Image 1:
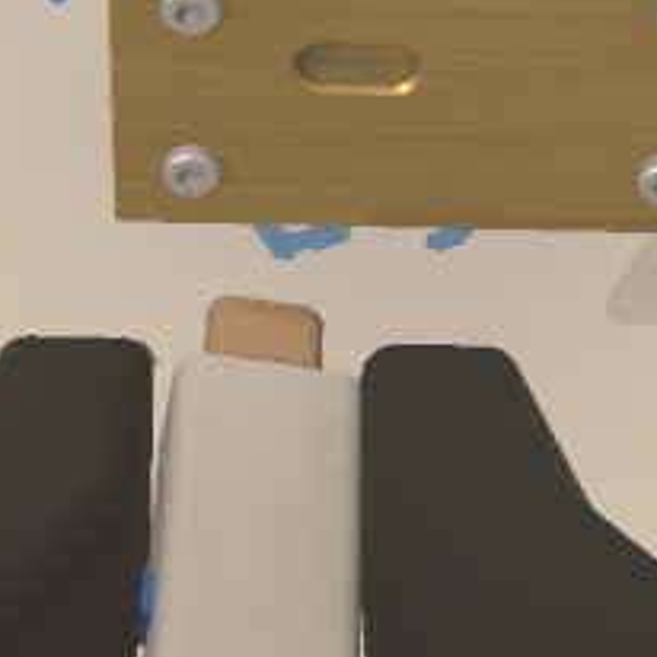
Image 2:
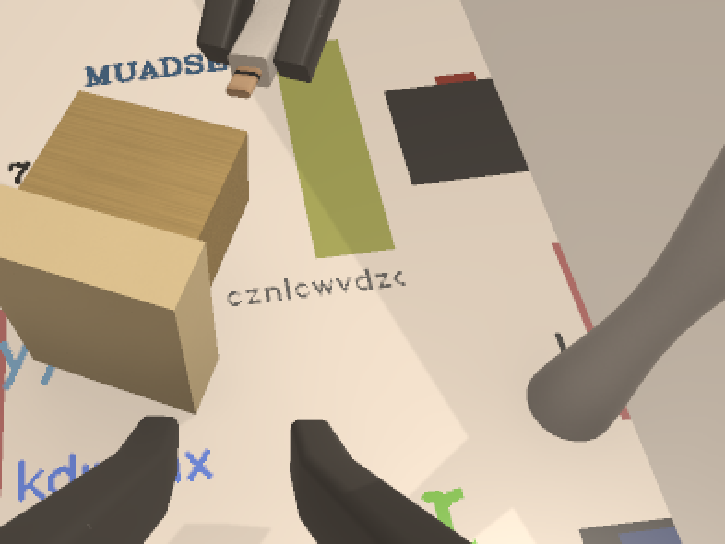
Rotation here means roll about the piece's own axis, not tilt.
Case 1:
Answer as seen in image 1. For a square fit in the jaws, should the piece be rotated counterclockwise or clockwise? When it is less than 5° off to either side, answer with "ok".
Counterclockwise

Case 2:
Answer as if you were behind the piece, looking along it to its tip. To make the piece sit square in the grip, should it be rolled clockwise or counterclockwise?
Counterclockwise

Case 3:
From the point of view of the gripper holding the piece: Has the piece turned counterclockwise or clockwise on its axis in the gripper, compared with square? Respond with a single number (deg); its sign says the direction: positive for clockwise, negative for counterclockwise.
9

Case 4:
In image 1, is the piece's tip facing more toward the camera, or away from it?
Away

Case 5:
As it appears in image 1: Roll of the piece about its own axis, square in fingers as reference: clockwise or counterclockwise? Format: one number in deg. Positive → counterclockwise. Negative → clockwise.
-9
